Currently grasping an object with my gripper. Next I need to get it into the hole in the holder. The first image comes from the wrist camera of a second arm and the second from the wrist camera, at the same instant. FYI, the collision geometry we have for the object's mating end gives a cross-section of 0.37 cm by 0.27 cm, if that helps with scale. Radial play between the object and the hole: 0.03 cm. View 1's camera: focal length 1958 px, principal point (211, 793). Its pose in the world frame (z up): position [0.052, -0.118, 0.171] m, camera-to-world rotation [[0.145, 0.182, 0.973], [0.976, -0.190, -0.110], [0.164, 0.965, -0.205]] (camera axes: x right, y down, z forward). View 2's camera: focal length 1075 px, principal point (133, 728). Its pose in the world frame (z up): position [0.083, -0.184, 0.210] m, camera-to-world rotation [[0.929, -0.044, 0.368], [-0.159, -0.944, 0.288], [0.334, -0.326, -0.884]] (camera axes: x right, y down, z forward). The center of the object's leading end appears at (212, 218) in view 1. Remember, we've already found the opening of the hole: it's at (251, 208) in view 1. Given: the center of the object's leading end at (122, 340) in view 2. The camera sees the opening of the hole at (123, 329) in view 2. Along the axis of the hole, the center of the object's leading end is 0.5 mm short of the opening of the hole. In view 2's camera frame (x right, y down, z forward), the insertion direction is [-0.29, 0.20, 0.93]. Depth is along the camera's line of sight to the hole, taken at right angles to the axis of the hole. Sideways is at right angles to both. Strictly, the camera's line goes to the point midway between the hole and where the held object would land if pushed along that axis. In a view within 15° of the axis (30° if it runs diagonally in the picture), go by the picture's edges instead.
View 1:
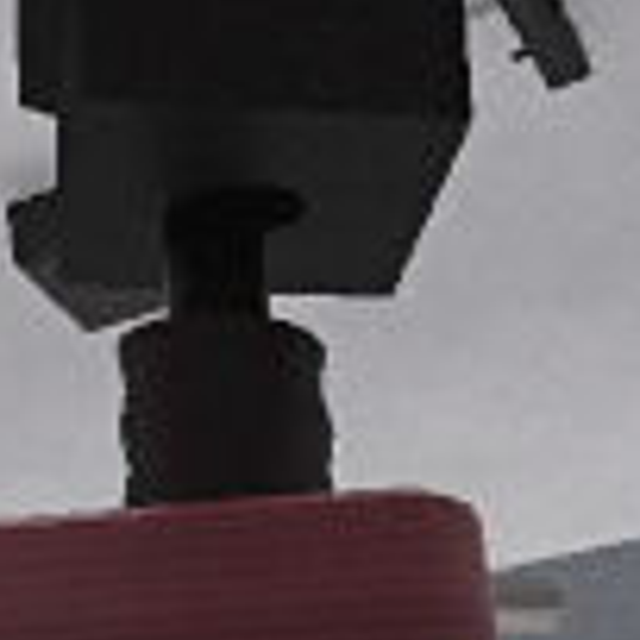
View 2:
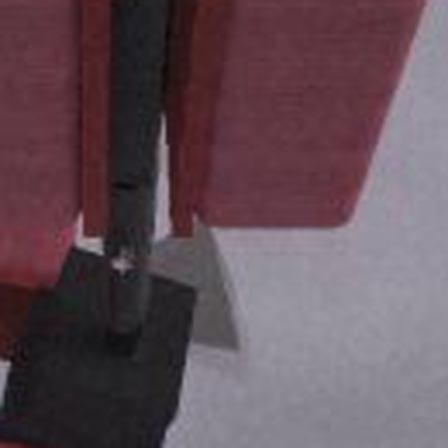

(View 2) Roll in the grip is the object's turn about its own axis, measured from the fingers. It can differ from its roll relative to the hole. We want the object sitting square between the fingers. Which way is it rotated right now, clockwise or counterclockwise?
Right now it's rotated clockwise, by 10°.
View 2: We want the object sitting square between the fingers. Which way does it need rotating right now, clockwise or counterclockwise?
It needs rotating counterclockwise, by 10°.
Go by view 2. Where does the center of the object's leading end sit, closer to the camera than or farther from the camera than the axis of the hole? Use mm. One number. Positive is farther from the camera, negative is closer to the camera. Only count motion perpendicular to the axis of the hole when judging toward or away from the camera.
-1.4
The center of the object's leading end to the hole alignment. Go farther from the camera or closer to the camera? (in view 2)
Farther
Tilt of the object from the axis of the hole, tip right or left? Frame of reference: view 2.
Right
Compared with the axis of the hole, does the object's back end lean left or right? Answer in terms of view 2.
Left
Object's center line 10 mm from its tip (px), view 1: (226, 425)
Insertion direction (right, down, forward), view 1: [-0.03, -0.97, 0.25]
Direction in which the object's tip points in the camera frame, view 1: [-0.05, -0.87, 0.49]
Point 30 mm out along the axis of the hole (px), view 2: (253, 81)
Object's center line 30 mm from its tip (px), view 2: (137, 68)
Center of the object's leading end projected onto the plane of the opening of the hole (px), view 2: (121, 343)
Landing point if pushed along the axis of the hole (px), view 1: (212, 206)
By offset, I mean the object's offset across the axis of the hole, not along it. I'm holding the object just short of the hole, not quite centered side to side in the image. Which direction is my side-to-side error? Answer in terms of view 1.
Leftward.
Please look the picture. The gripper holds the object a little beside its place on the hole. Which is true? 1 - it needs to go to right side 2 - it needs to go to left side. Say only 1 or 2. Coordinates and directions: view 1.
1
